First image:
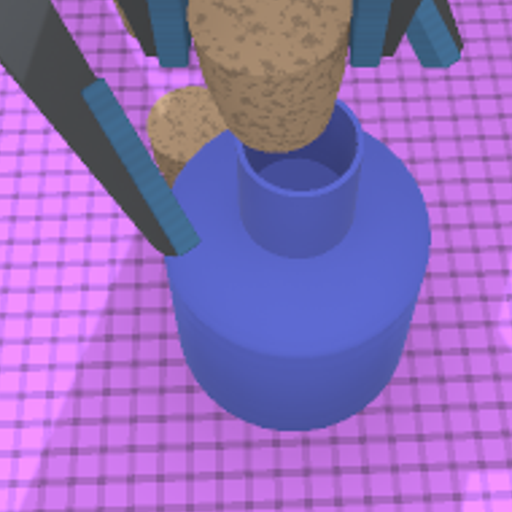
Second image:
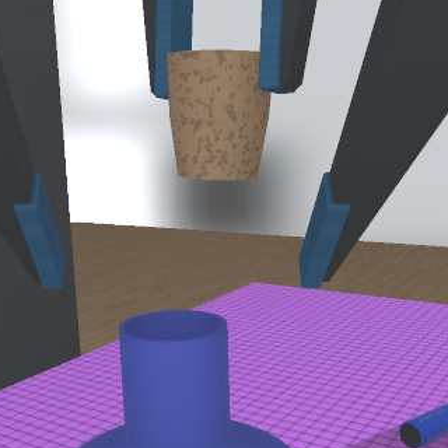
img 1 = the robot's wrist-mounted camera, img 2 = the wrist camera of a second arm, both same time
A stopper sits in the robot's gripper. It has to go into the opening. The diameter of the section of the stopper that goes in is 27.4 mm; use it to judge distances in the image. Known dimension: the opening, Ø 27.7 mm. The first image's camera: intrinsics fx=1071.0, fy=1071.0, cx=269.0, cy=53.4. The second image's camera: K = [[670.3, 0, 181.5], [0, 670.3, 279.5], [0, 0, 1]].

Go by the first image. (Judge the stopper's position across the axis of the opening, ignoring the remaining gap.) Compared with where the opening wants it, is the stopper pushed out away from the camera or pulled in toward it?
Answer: Pulled in
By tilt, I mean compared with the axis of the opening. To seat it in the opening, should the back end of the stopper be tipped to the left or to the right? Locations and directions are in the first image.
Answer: right
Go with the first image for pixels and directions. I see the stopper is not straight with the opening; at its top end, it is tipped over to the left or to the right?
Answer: It is tipped to the left.
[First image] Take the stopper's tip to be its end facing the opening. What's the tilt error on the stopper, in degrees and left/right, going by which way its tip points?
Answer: 3° right
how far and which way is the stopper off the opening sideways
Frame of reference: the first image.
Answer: 5 mm left
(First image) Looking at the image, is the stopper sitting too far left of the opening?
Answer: Yes
